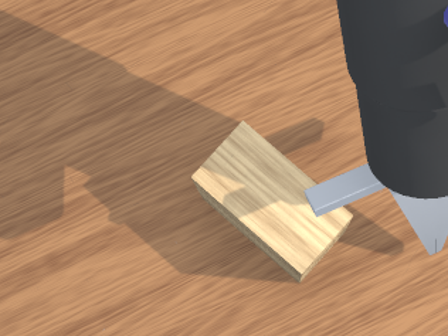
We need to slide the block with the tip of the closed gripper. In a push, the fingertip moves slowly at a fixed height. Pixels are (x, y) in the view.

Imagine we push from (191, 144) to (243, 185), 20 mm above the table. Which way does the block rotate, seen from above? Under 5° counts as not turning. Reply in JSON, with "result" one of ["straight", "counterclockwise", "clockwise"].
{"result": "straight"}
